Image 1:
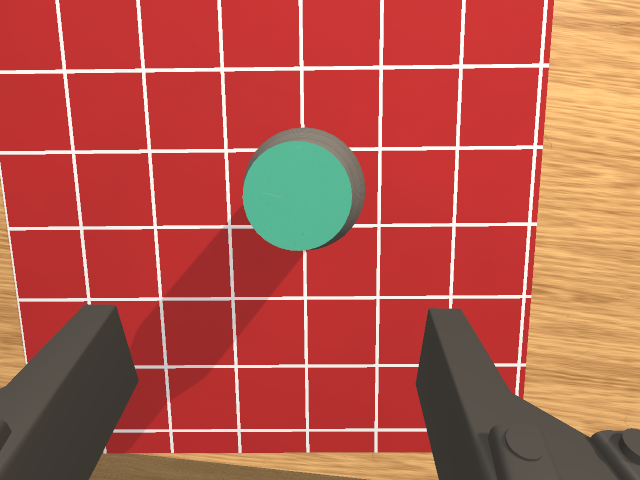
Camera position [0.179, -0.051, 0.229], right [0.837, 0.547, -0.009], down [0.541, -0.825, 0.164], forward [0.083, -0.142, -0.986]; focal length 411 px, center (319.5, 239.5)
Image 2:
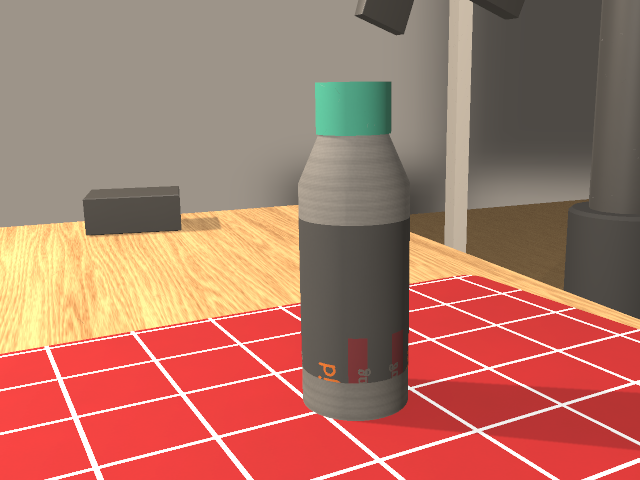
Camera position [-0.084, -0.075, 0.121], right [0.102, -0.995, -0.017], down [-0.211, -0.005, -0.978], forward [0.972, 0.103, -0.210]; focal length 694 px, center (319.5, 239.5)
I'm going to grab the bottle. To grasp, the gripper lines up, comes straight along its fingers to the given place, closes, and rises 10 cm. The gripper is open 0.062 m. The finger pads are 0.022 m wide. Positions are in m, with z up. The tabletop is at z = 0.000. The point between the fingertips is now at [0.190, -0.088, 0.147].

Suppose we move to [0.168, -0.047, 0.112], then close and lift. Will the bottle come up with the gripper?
Yes.

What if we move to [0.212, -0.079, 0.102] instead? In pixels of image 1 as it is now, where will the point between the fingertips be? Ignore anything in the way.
[363, 300]

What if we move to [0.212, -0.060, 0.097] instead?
[393, 251]

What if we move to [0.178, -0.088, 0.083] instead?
[266, 254]

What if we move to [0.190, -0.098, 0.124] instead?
[264, 340]

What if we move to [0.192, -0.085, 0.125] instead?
[296, 309]

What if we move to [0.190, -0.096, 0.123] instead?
[267, 335]

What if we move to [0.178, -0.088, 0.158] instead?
[211, 337]
